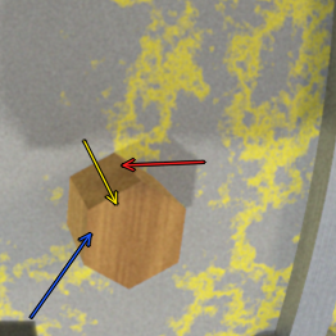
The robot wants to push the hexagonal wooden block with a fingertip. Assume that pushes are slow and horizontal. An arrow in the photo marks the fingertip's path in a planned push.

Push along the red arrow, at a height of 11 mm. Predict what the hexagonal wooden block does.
It slides, and turns counterclockwise by about 35° (seen from above).
